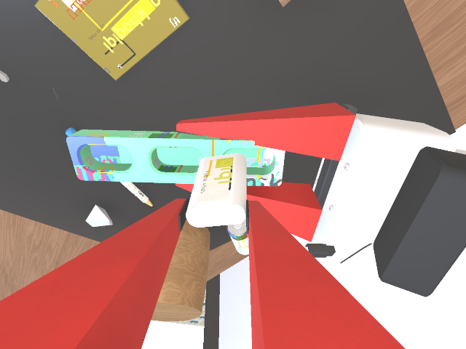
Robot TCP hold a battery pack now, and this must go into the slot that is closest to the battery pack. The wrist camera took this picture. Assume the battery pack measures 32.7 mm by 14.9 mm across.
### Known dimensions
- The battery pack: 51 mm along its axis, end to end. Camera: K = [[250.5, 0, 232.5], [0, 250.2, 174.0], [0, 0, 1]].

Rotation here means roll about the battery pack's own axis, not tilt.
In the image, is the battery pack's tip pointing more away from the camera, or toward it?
away
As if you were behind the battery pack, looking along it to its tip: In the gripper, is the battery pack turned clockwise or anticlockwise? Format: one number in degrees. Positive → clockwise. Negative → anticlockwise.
-11.3
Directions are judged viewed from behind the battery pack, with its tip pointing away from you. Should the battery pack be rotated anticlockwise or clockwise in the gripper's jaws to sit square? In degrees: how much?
11.3° clockwise
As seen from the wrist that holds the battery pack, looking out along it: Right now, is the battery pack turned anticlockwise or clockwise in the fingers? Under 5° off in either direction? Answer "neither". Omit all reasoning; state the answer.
anticlockwise
